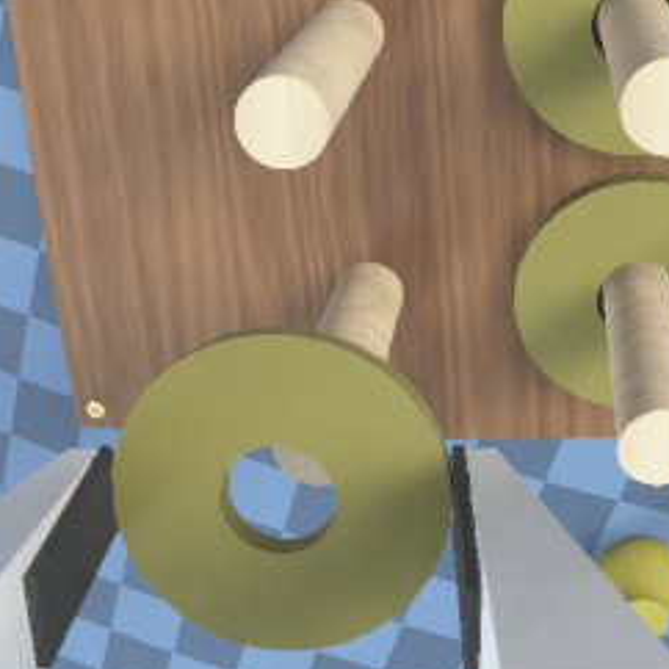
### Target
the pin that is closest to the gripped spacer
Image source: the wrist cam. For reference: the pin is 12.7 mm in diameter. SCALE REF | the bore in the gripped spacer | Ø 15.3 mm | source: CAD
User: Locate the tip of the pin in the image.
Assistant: (314, 449)

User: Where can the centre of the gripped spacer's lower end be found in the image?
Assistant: (284, 486)

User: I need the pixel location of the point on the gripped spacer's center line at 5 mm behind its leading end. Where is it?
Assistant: (278, 499)

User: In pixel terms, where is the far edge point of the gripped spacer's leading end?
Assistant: (232, 621)

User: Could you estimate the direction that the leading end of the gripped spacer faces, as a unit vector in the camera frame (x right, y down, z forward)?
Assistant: [0.17, 0.03, 0.99]

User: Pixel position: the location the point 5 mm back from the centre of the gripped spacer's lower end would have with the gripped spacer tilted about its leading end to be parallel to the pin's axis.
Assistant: (276, 507)

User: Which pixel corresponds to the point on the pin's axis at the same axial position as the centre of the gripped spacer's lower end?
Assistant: (296, 502)

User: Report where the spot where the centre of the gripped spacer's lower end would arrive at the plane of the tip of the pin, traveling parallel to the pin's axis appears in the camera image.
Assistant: (304, 435)

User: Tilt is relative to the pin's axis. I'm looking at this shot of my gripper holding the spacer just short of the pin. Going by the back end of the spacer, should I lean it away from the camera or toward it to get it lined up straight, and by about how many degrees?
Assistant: Away from the camera, 15.6°

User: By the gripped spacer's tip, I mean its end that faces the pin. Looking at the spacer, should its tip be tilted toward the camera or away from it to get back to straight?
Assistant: toward

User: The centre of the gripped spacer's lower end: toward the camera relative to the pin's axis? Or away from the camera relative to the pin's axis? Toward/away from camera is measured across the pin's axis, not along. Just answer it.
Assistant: Toward
